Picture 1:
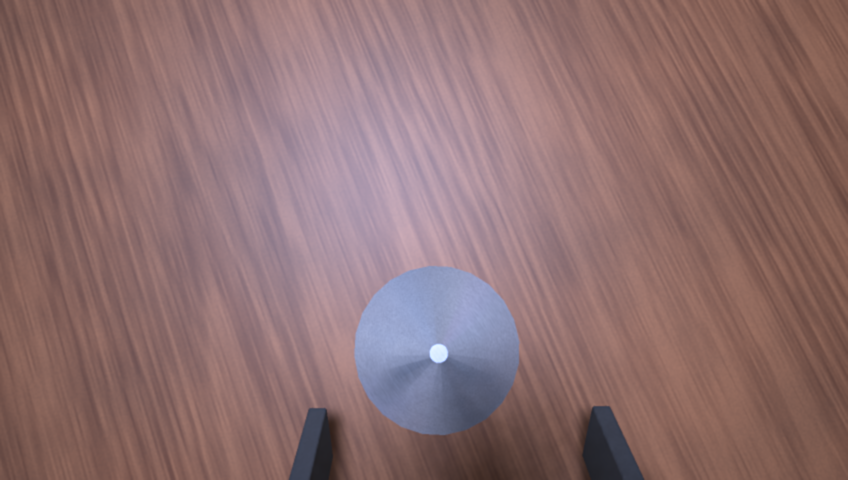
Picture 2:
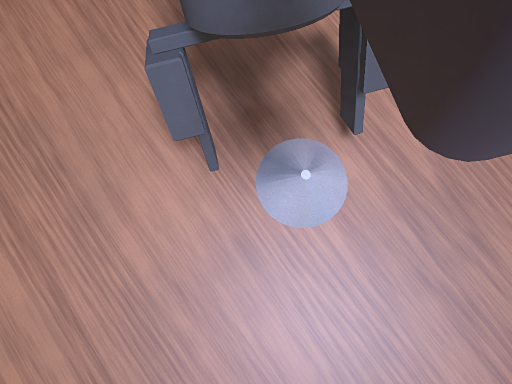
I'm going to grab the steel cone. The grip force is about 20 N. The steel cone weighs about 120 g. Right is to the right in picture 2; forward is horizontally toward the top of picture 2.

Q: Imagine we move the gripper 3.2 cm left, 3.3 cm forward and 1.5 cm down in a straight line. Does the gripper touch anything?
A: Yes.
